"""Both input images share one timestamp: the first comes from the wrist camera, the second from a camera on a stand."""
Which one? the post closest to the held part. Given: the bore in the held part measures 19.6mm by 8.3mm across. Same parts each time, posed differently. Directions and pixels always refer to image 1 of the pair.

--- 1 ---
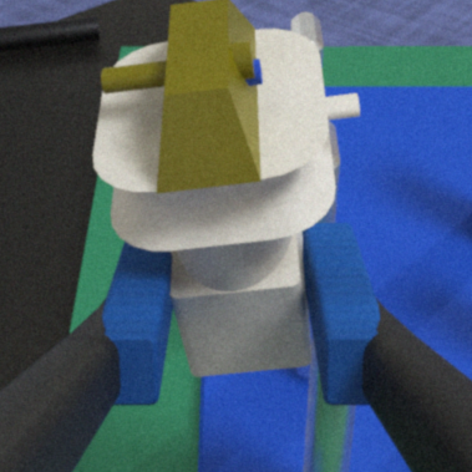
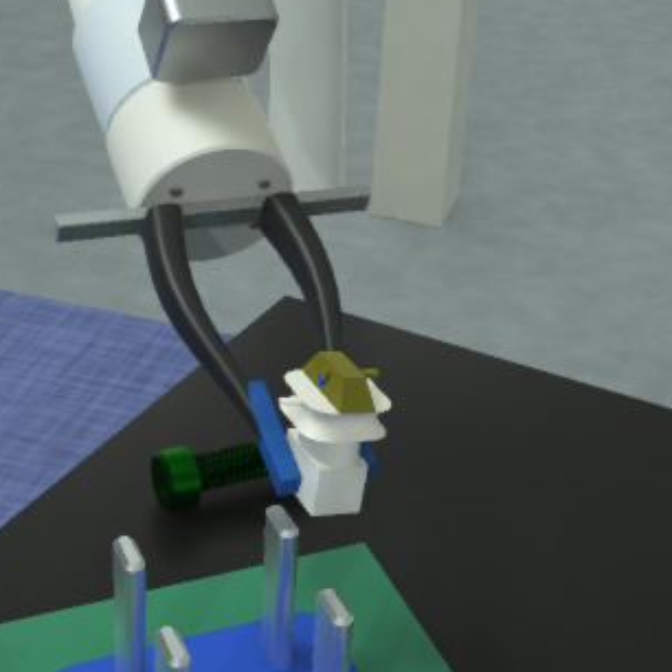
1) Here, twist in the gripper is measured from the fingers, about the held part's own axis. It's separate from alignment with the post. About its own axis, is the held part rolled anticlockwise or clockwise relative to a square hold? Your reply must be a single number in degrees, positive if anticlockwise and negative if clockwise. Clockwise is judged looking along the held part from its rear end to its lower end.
0

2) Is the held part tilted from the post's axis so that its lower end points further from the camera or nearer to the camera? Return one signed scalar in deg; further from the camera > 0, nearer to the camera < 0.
+5

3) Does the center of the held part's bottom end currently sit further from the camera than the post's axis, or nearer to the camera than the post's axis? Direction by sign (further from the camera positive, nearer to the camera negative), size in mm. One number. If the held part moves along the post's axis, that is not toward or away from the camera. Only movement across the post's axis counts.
-5.7

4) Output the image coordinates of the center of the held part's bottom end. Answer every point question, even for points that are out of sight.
(249, 298)

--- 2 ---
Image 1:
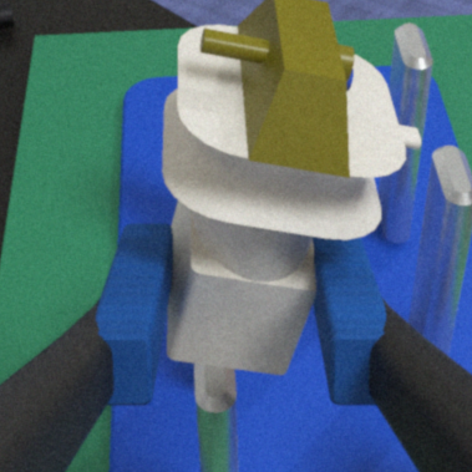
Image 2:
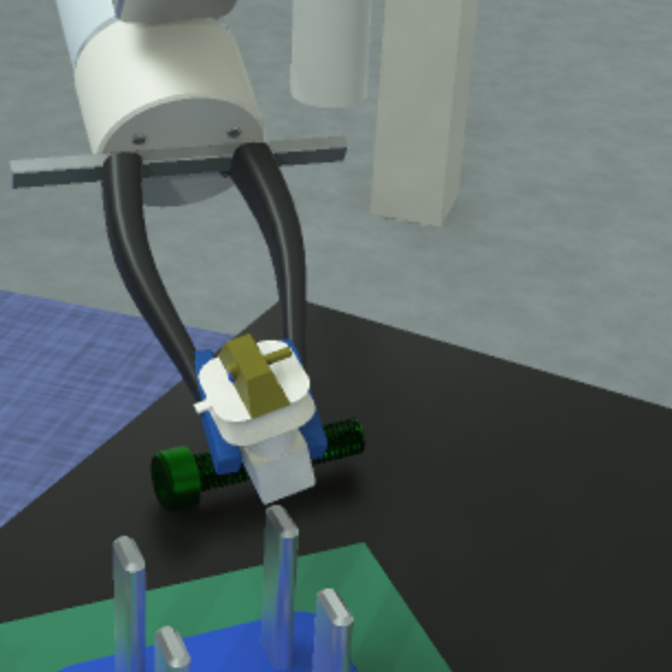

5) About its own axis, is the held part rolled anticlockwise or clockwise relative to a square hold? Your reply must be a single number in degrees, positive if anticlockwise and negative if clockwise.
+2

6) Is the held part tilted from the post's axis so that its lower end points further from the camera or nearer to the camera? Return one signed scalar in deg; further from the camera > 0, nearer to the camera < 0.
-5

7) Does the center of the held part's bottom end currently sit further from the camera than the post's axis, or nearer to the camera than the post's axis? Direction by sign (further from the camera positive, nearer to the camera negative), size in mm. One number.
-2.8

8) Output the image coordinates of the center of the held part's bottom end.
(224, 299)

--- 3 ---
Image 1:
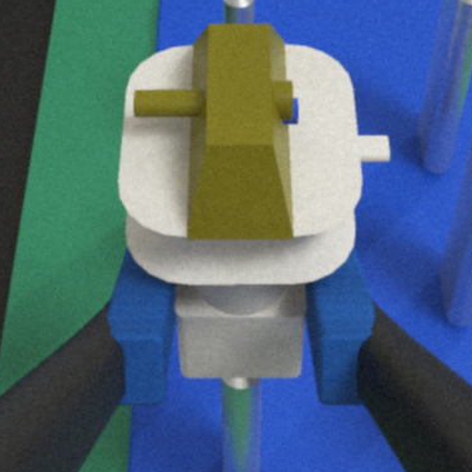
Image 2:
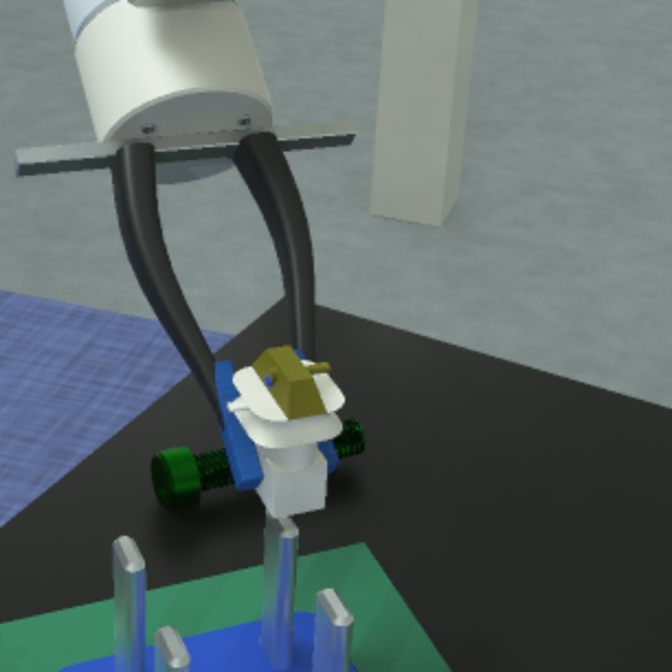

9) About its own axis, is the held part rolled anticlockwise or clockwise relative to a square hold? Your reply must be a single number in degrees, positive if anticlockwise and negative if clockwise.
0

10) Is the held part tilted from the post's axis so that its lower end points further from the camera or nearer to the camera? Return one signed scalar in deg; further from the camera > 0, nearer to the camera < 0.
0

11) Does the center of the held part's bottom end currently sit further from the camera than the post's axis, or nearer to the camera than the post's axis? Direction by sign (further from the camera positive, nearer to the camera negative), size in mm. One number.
0.0

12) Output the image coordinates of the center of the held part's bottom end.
(240, 295)
